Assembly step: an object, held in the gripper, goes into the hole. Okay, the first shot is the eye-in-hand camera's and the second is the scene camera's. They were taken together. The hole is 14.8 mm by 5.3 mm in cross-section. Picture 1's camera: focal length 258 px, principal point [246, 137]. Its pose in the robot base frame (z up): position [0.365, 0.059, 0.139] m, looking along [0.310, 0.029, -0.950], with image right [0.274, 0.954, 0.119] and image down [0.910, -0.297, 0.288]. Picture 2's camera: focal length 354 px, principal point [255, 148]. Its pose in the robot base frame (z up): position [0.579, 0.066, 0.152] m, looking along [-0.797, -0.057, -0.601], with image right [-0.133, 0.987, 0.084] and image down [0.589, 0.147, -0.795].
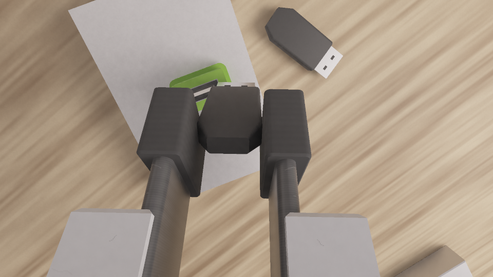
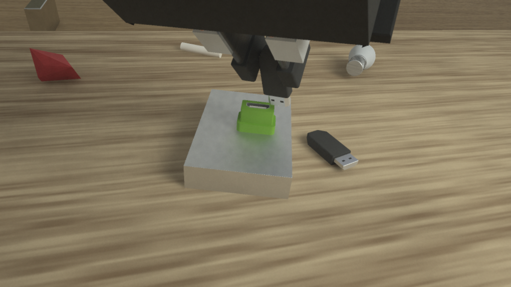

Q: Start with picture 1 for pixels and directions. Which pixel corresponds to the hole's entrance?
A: [201, 92]

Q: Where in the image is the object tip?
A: [236, 87]

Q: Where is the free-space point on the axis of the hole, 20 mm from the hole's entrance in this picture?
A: [198, 99]

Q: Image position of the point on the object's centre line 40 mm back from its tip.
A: [228, 143]

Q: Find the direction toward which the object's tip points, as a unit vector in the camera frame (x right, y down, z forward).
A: [0.02, -0.52, 0.86]

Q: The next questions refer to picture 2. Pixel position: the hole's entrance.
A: [258, 105]

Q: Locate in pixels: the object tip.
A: [279, 103]

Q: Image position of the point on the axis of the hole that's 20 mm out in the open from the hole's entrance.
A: [260, 78]

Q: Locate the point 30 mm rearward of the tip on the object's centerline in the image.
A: [274, 64]

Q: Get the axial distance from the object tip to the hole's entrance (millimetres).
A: 5 mm

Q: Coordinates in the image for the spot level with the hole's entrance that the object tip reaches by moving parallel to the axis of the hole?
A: [278, 110]

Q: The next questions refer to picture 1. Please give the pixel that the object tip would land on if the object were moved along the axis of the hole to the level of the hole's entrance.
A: [235, 86]

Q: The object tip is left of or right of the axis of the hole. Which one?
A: Right

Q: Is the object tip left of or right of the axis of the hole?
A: Right

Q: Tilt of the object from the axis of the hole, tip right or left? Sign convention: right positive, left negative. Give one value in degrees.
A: +7.6

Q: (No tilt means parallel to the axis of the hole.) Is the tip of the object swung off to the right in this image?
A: Yes.

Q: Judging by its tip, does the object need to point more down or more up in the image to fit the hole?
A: down

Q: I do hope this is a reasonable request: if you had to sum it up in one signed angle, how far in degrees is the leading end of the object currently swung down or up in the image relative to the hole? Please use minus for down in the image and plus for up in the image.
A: +14.1°

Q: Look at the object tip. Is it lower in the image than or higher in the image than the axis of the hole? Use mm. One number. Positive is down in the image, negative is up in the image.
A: -2

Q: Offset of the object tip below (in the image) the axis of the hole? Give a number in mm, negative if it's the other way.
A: -2

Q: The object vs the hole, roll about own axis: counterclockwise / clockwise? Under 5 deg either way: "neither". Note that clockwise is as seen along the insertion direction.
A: Clockwise

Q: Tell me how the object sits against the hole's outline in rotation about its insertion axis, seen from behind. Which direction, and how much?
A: Clockwise, 19.5 degrees

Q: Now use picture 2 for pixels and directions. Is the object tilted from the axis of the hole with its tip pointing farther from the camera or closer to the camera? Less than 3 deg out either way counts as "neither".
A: Farther

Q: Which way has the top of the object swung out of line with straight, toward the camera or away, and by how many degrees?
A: Toward the camera, 11.2°
